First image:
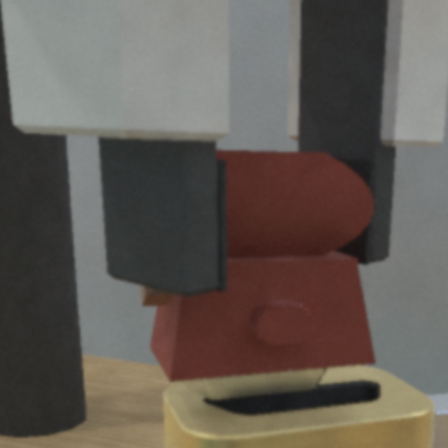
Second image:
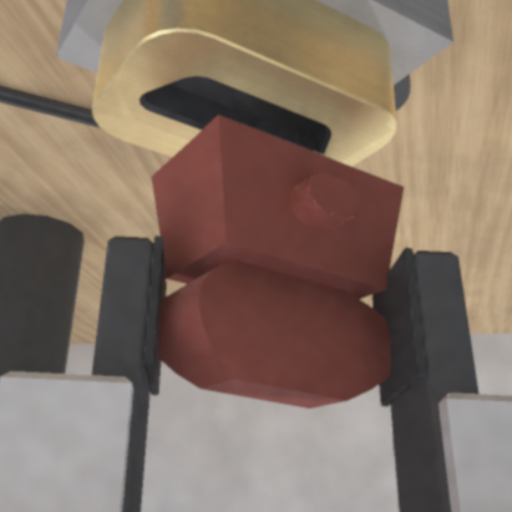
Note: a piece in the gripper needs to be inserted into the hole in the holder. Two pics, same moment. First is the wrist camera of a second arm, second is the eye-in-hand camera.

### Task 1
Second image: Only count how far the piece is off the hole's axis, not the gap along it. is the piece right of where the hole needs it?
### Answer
yes
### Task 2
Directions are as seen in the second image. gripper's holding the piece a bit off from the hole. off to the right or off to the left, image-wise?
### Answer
to the right
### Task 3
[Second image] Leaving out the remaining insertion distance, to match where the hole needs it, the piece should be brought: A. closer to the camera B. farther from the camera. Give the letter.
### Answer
A
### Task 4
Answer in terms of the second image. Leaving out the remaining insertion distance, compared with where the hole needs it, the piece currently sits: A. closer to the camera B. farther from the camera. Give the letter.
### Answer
B
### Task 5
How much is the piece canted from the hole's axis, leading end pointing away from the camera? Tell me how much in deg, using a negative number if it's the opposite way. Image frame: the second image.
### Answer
0
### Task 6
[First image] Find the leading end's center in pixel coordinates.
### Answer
(260, 388)
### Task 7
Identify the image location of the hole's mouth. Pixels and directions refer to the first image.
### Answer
(301, 397)
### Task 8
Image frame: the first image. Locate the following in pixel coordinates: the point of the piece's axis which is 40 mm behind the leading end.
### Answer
(259, 167)
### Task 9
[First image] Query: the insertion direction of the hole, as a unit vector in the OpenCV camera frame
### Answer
[-0.03, 0.95, 0.30]
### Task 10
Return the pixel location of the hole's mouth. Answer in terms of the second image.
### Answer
(246, 121)
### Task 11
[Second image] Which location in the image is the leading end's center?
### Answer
(276, 149)
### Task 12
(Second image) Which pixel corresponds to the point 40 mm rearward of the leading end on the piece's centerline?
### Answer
(274, 376)
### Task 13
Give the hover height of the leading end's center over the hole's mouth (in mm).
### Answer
2.0 mm
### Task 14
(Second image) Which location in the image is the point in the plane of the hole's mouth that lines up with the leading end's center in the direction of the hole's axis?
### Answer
(276, 140)
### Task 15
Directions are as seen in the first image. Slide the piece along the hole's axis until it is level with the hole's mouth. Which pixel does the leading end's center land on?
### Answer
(260, 398)
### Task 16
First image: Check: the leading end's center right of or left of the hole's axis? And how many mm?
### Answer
Left, 7.9 mm
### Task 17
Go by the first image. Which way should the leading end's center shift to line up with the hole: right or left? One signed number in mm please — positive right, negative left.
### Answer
7.9
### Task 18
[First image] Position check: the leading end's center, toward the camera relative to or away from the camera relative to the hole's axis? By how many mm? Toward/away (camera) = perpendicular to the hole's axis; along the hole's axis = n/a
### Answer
Toward, 0.6 mm
